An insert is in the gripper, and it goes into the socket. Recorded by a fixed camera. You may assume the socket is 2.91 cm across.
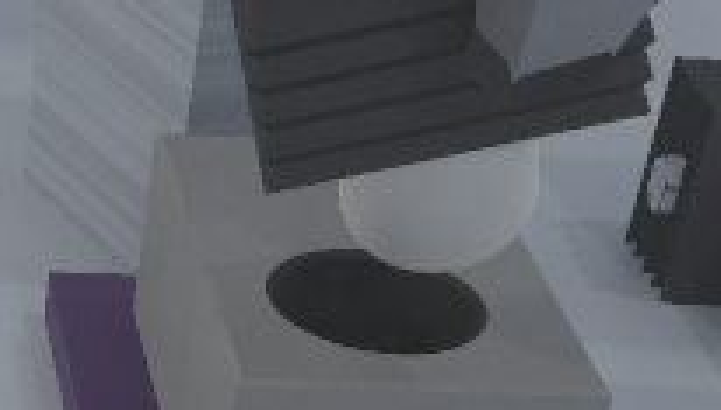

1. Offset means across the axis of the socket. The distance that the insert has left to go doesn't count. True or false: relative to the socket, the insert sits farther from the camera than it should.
True
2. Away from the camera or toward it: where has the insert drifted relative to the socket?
Away from it
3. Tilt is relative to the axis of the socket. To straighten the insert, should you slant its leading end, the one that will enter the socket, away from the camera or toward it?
toward
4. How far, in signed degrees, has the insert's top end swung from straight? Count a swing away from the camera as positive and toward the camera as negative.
-28°
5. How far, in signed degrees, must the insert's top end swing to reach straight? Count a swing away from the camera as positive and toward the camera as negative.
+28°
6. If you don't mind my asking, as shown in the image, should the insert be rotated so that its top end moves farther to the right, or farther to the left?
Its top end should move 10° farther to the right.
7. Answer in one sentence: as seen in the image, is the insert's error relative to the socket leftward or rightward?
Its error is rightward.
